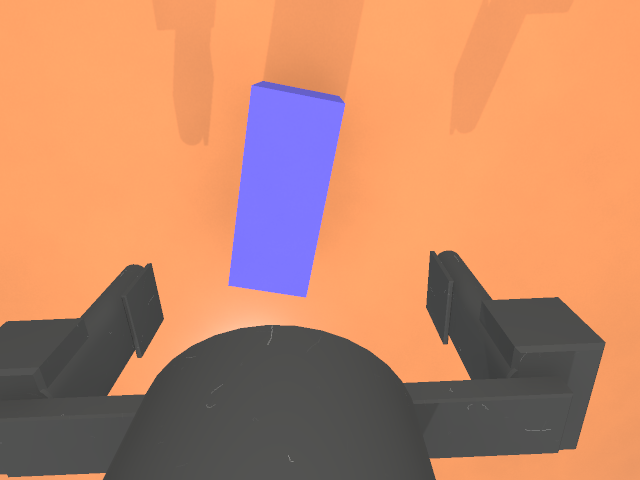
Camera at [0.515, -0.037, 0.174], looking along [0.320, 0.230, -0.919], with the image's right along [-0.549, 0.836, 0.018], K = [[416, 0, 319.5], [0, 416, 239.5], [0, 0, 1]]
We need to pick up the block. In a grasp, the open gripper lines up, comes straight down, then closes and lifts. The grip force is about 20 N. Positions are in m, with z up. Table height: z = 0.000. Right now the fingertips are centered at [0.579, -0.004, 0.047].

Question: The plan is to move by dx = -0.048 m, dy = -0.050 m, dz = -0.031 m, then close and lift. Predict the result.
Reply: It's held firmly, and lifts cleanly.

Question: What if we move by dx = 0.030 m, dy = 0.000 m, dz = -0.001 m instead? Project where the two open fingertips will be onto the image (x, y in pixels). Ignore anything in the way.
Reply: [124, 350] and [376, 339]

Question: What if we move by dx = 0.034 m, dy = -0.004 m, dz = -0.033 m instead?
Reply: [142, 304] and [353, 295]

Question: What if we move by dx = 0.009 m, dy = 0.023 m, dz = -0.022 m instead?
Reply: [218, 306] and [443, 296]
